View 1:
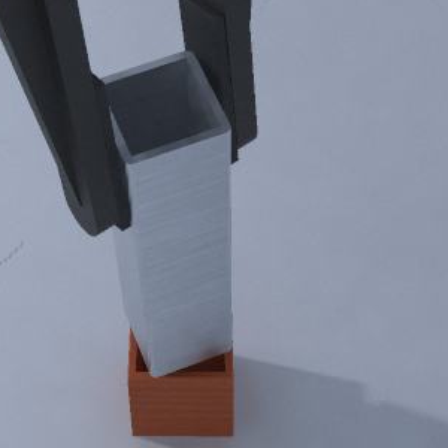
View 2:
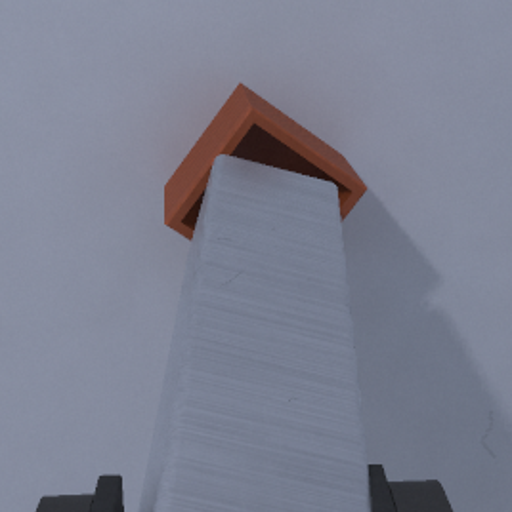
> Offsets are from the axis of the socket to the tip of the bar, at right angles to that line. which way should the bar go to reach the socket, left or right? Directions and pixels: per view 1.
right

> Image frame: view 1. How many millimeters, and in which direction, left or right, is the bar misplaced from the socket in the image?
0.7 mm, left

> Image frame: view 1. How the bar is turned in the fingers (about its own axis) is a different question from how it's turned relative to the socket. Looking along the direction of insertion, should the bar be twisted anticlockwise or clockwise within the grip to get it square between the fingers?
anticlockwise

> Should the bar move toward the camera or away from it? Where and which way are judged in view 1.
away

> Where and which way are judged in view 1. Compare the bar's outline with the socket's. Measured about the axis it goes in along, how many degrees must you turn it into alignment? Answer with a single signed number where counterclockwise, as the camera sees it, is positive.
-21 degrees

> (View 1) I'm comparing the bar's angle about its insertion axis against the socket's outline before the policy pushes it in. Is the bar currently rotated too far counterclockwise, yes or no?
Yes.

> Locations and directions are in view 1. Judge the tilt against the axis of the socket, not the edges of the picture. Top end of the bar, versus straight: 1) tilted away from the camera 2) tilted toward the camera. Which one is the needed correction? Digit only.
1

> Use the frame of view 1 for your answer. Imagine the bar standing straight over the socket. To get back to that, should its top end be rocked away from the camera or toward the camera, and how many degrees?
Away from the camera, 12 degrees.
